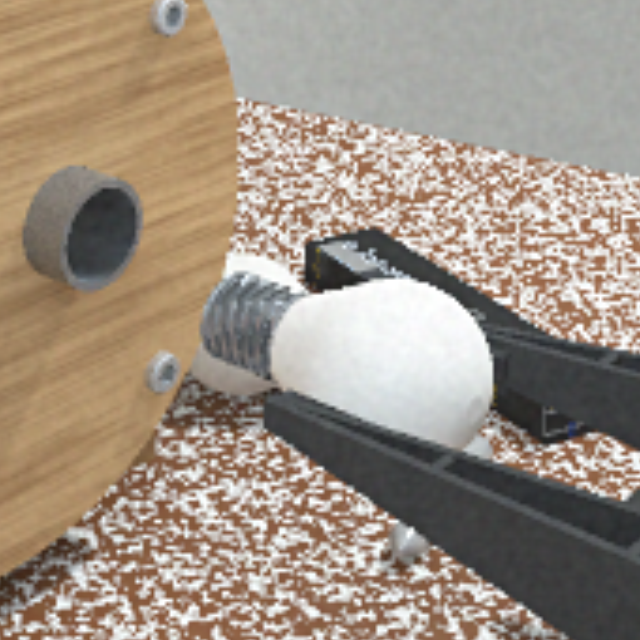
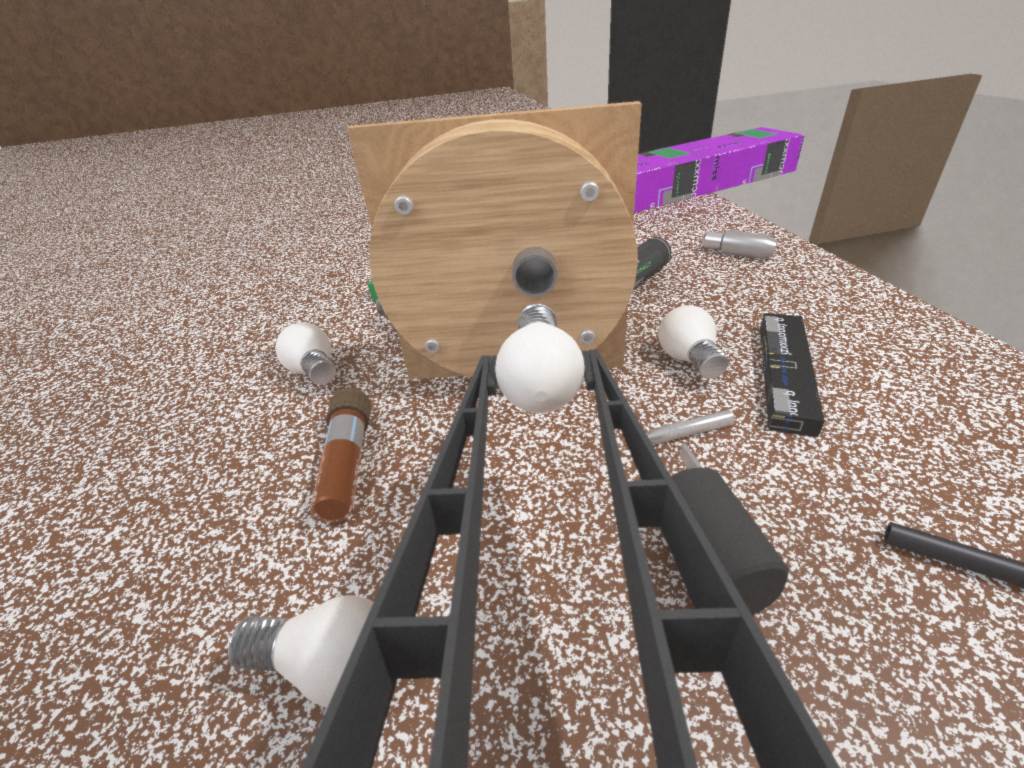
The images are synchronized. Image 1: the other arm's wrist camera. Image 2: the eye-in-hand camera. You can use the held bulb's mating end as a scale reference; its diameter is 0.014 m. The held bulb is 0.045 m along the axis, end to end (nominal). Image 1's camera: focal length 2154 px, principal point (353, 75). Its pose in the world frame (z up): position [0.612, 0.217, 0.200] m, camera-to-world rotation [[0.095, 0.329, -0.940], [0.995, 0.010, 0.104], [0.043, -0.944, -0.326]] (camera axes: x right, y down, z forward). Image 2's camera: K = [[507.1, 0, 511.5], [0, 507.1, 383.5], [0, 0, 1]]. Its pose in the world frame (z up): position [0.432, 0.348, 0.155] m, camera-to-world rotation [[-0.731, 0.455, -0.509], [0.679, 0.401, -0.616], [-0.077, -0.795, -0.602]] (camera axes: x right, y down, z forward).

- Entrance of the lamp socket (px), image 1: (102, 235)
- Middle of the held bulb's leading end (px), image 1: (228, 313)
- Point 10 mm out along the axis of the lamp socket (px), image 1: (149, 253)
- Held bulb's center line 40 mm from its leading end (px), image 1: (447, 399)
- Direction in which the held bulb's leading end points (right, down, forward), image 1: [-0.79, -0.23, 0.57]
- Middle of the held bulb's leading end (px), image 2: (537, 319)
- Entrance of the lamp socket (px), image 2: (534, 276)
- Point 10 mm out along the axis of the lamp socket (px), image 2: (535, 287)
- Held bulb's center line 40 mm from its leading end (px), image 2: (540, 386)
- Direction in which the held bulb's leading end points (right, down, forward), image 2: [0.01, -0.60, 0.80]
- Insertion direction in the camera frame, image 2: [0.01, -0.60, 0.80]
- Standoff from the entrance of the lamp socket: 26.1 mm
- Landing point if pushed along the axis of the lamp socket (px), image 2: (535, 287)
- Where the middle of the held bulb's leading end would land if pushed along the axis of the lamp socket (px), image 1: (102, 263)

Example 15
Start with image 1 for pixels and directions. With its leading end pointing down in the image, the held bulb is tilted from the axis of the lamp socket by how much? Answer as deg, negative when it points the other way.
0

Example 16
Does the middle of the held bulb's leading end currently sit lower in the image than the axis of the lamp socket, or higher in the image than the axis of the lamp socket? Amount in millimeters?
Lower, 4.0 mm

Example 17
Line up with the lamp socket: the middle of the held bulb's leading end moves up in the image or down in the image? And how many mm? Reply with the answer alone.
Up, 4.0 mm

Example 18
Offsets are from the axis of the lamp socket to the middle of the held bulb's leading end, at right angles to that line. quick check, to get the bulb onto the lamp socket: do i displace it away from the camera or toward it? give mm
toward the camera, 2.4 mm

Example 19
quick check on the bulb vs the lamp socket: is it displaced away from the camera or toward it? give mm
away from the camera, 2.4 mm
